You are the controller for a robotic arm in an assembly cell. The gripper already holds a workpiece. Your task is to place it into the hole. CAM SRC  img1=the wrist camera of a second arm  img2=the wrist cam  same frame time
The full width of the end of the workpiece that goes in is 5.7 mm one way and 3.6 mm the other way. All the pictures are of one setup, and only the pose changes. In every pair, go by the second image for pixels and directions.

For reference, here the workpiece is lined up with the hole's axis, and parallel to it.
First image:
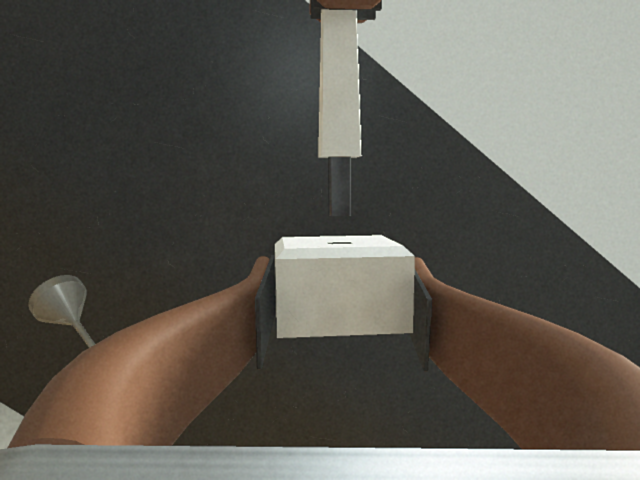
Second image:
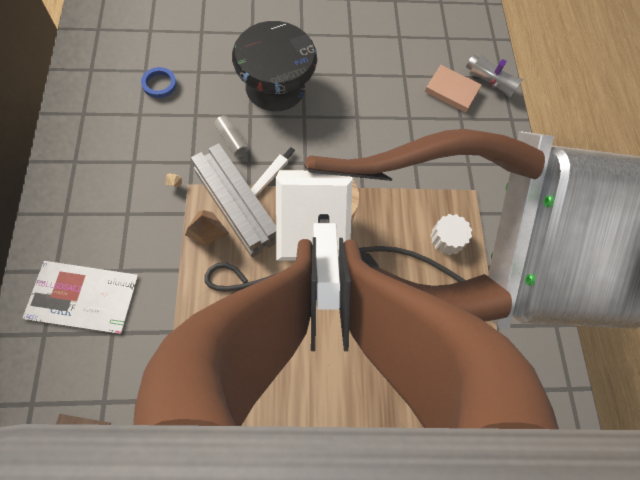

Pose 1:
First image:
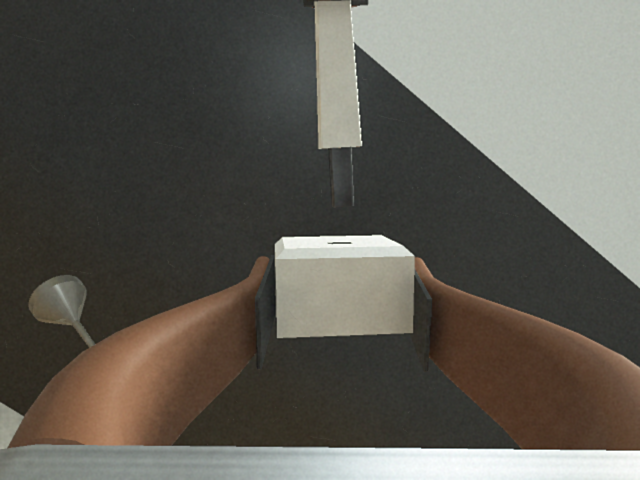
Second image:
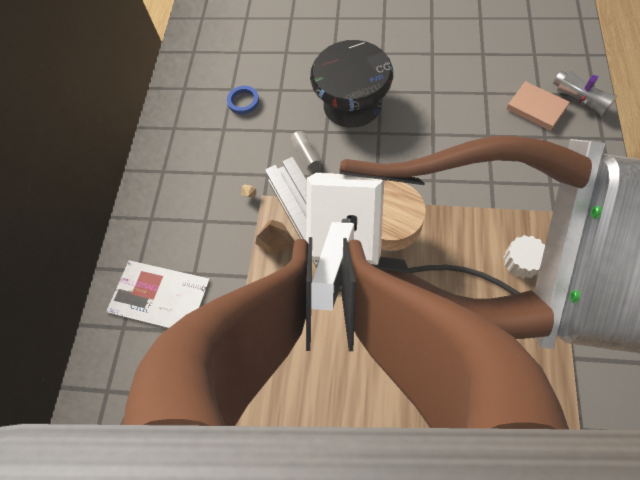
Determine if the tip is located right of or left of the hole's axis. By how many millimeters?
left, 1 mm
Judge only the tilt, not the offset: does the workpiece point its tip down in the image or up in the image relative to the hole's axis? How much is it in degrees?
up, 3 degrees
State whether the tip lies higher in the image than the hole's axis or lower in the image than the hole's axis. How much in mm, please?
higher, 1 mm

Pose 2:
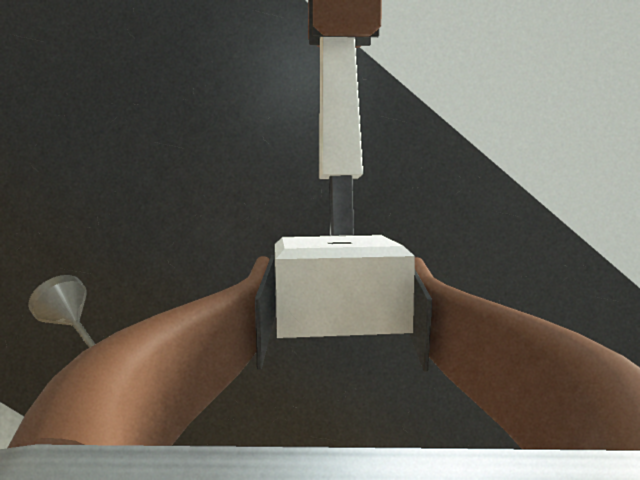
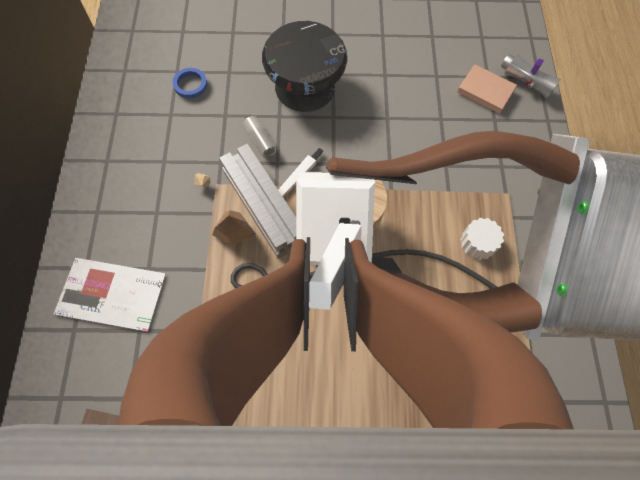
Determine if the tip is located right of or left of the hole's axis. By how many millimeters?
right, 4 mm
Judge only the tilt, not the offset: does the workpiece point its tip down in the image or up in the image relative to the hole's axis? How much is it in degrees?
0 degrees
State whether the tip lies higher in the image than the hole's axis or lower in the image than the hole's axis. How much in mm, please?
0 mm

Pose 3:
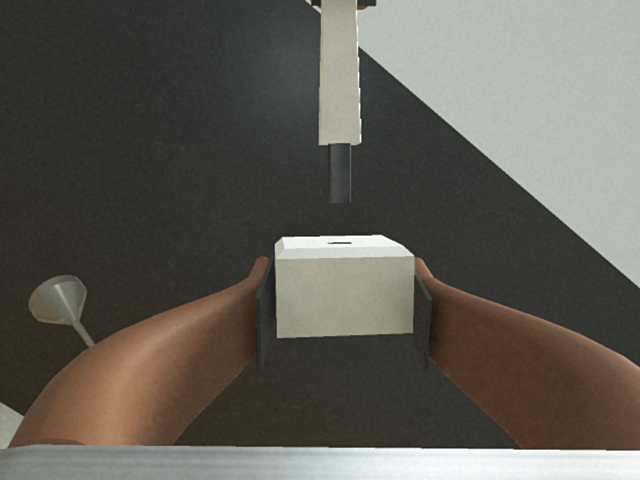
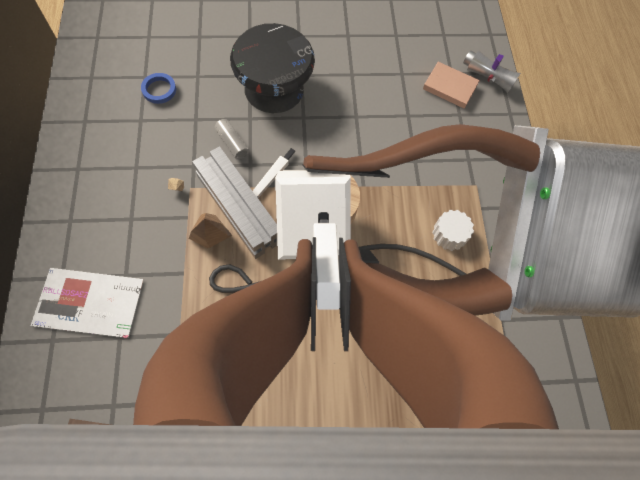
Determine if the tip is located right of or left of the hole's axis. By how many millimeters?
0 mm
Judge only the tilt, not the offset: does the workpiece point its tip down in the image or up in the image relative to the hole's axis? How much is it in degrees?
0 degrees
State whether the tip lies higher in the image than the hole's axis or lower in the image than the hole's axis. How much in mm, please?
0 mm

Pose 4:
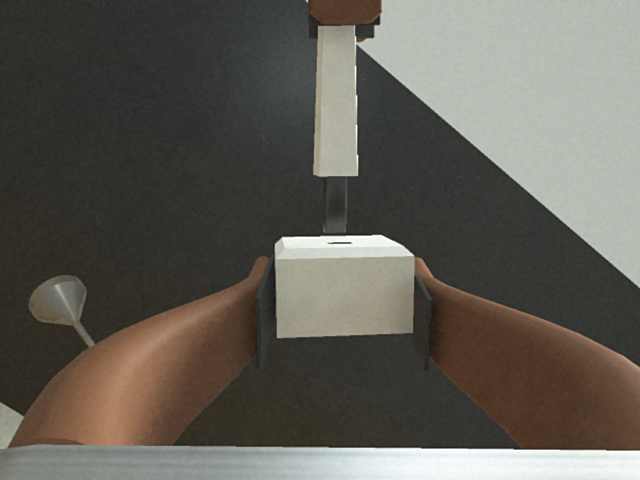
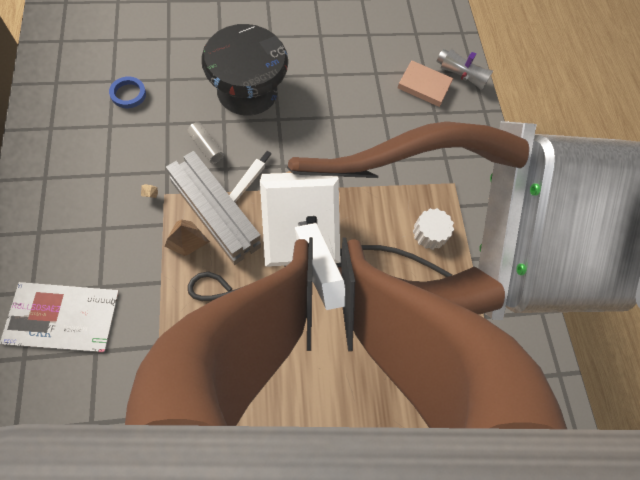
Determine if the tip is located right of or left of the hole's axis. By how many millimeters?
left, 3 mm
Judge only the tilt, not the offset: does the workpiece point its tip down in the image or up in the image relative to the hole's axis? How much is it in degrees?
0 degrees
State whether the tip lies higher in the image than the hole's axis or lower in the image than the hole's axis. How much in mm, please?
lower, 1 mm

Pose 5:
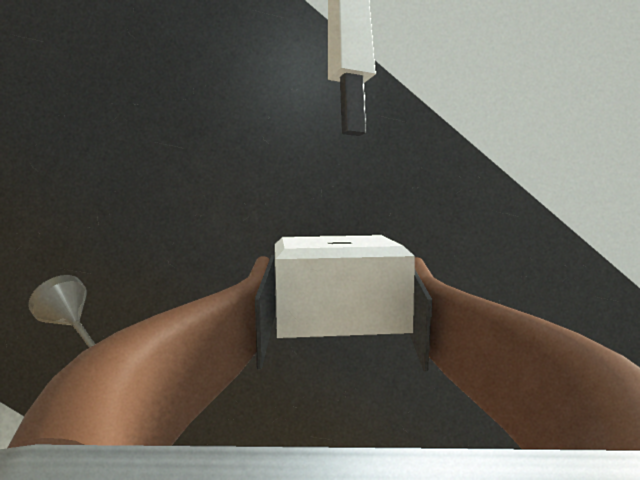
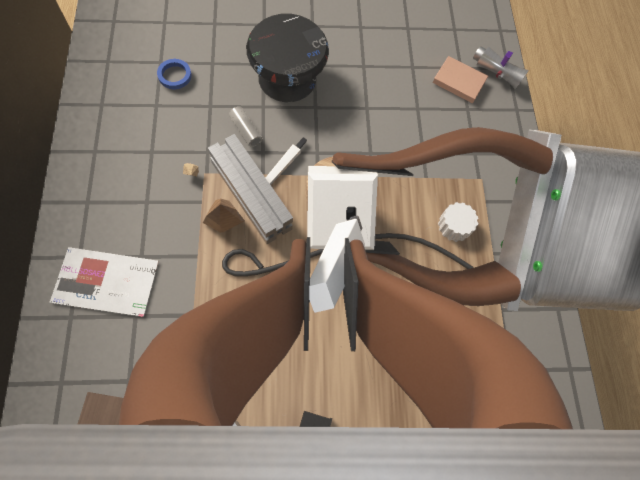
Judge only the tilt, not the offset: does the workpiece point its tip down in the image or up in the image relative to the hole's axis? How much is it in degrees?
0 degrees
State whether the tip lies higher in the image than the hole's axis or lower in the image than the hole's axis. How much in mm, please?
higher, 4 mm
